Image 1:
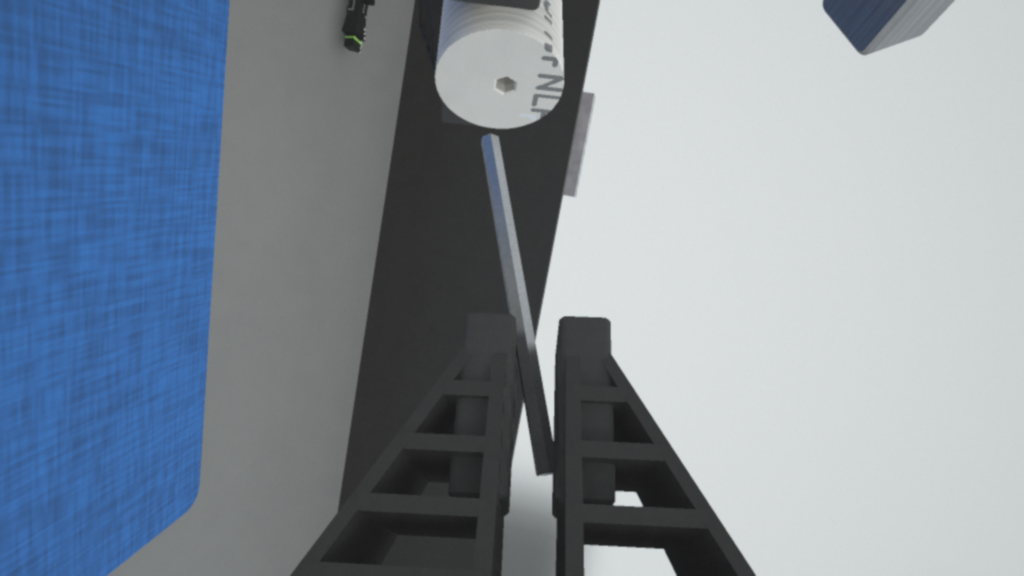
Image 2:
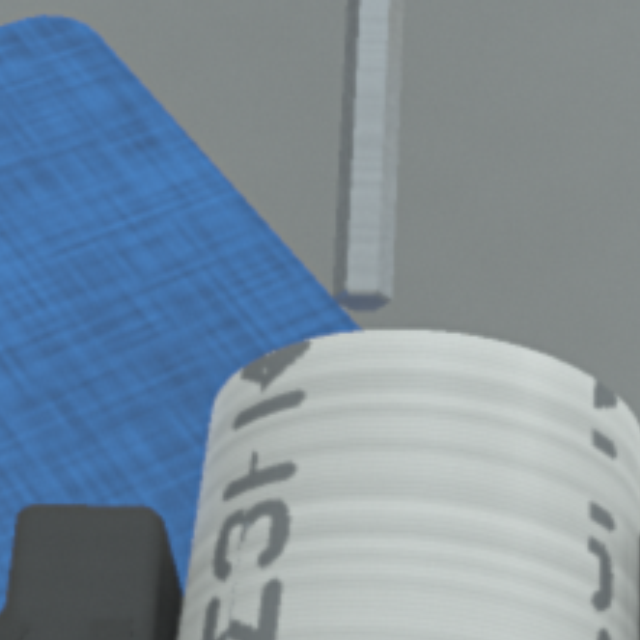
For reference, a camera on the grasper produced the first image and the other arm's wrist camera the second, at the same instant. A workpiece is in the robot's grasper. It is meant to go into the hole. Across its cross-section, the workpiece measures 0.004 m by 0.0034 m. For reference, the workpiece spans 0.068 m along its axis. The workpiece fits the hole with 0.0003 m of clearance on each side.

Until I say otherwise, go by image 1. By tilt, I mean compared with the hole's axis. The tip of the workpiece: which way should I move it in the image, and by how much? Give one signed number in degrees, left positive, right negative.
-10°
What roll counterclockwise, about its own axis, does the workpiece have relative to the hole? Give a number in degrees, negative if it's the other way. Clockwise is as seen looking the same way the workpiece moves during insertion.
0
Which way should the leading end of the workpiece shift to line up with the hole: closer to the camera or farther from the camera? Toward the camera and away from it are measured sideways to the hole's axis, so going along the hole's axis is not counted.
closer
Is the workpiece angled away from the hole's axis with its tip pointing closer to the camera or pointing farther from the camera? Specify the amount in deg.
closer, 4 deg
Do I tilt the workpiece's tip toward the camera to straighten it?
No.
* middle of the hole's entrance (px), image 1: [505, 86]
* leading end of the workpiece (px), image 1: [489, 138]
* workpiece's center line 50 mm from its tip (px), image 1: [529, 368]
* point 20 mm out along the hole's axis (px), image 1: [502, 160]
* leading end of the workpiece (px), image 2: [361, 302]
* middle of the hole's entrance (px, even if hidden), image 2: [419, 432]
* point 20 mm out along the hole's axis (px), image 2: [442, 170]
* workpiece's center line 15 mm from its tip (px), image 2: [371, 98]
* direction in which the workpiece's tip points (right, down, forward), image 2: [-0.05, 0.96, -0.29]
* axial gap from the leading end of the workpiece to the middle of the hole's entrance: 10.7 mm
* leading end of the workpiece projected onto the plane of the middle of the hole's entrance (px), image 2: [346, 446]
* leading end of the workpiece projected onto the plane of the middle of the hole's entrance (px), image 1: [491, 100]
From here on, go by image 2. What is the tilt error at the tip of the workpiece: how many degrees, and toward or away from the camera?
10° away from the camera
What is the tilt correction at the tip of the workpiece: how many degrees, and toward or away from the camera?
10° toward the camera
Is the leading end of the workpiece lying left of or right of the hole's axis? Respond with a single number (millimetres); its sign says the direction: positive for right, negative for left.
-4.5
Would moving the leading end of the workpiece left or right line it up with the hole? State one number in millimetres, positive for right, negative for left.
4.5
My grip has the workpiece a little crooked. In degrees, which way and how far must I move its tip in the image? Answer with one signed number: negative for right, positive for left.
3°
